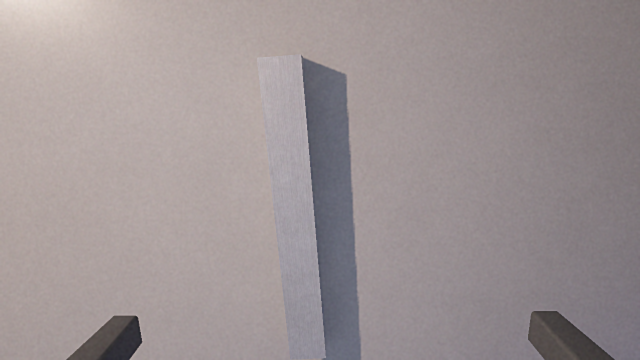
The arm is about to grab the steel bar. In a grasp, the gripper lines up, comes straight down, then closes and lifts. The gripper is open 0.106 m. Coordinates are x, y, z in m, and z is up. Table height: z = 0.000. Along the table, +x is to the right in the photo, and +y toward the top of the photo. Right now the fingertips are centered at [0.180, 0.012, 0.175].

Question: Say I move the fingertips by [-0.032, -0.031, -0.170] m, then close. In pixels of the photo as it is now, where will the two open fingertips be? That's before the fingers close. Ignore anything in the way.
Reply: [217, 219] and [356, 216]

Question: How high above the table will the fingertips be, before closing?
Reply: 0.005 m

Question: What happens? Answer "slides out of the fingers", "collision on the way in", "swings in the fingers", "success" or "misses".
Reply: success

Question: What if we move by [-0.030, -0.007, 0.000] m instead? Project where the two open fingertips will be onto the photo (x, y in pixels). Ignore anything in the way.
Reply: [40, 350] and [417, 347]

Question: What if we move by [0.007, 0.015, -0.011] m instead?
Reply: [175, 263] and [539, 258]

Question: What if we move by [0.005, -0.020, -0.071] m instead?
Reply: [230, 270] and [451, 267]

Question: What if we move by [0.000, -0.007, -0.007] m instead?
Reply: [155, 334] and [512, 331]

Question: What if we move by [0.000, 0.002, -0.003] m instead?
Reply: [145, 318] and [525, 314]

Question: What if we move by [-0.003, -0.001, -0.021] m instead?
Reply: [163, 291] and [482, 287]
